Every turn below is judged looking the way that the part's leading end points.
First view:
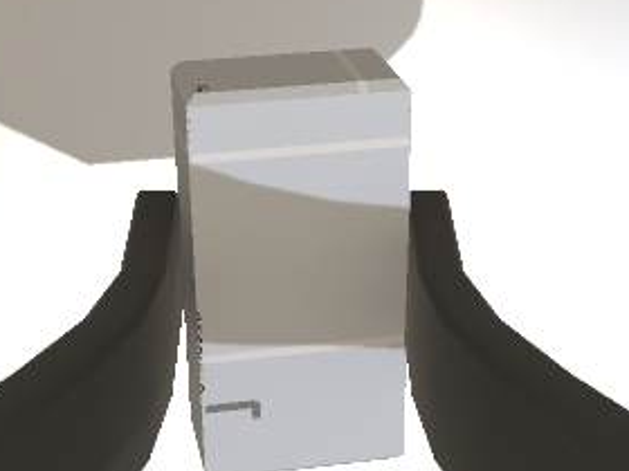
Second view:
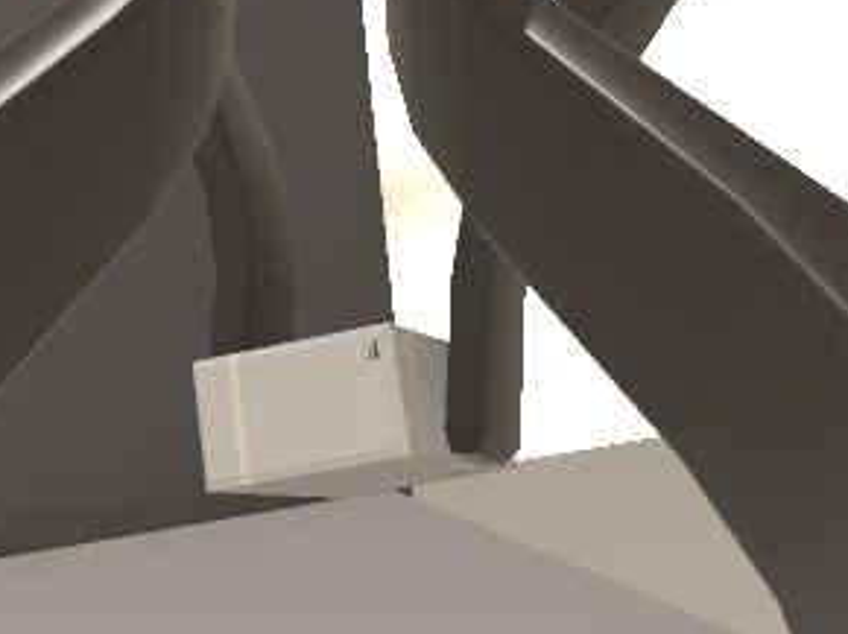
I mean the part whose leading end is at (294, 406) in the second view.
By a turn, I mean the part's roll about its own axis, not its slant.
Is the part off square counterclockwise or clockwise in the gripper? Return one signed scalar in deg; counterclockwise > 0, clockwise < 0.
-11
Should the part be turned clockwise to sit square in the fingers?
no
